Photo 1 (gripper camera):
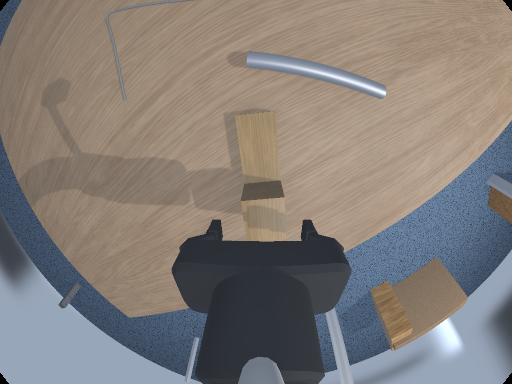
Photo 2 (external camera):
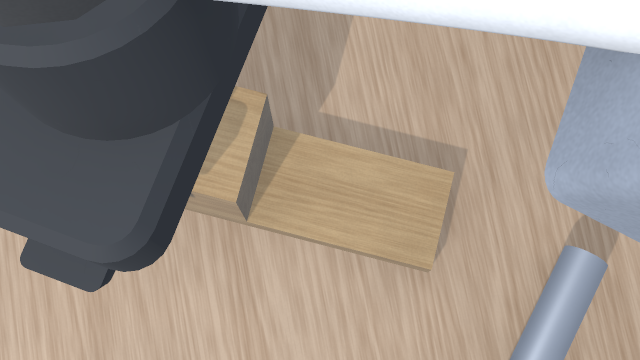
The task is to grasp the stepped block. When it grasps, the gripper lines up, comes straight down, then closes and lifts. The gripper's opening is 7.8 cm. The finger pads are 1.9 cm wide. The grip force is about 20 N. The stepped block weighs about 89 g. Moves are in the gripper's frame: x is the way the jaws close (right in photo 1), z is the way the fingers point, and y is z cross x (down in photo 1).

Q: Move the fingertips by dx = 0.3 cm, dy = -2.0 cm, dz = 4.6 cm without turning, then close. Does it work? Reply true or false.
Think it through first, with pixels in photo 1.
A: Open fingertips: [230, 190] and [298, 190]
Their height above the table: 1.5 cm
Way in: clear.
The fingers overlap it by 4.1 cm from their tips.
Width at the pads: 4.2 cm
Once gripped, the pads press on it head-on.
Weight: about 89 g
Center of mass: [263, 193], 0.3 cm horizontally from the middle of where it's gripped
The pads can hold that.
Answer: true

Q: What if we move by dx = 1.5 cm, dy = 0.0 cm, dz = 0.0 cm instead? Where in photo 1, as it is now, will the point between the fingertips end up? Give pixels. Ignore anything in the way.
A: [276, 229]

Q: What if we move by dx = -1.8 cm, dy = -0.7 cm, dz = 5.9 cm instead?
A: [247, 196]

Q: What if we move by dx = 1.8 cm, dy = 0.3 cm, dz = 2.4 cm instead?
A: [278, 218]

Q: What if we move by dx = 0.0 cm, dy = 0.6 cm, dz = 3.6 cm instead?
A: [261, 215]

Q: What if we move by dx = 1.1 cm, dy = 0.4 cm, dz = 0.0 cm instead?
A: [272, 232]

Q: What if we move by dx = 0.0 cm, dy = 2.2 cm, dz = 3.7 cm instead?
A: [261, 226]

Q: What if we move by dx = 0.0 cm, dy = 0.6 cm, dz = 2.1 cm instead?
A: [261, 222]

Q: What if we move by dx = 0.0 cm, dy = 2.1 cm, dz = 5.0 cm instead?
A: [261, 219]
